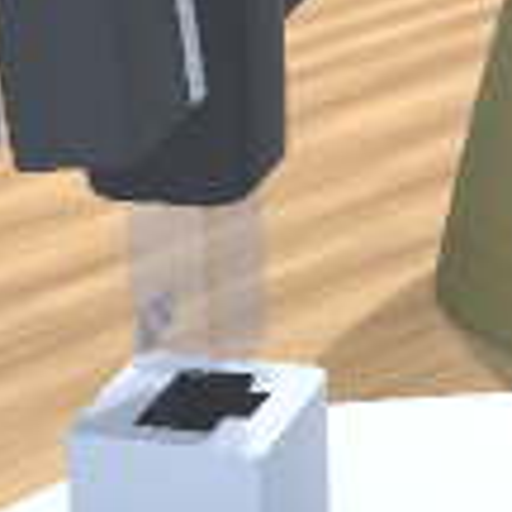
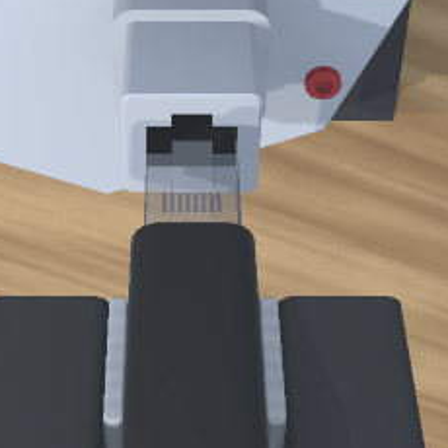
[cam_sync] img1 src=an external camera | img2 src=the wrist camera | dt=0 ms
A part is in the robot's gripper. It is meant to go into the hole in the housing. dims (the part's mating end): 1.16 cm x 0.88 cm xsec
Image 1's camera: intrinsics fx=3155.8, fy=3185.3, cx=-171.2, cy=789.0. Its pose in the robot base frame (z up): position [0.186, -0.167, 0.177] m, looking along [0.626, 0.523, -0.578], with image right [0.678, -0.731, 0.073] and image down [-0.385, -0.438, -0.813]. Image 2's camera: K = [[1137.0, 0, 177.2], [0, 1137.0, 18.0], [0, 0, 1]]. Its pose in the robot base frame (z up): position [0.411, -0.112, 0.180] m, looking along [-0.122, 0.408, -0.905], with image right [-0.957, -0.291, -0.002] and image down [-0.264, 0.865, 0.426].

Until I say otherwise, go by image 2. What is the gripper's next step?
It's lined up and straight, so slide it straight in.
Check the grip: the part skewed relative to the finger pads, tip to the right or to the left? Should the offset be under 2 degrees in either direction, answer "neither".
neither
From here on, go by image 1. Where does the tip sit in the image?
[195, 346]
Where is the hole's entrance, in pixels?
[196, 399]
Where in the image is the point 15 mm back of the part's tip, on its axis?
[187, 174]
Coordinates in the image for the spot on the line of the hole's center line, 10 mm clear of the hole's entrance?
[191, 288]
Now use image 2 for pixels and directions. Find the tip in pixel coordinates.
[191, 171]
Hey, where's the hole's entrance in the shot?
[191, 146]
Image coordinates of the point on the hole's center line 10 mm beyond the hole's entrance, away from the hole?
[192, 201]
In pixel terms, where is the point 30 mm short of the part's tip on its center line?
[193, 366]
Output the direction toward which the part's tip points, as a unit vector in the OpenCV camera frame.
[0.00, -0.59, 0.81]
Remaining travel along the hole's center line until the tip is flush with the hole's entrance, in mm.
4.8 mm
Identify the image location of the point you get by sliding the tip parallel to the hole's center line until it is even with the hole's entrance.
[191, 146]
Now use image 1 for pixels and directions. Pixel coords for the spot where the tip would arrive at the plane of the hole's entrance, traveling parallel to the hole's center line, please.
[197, 399]
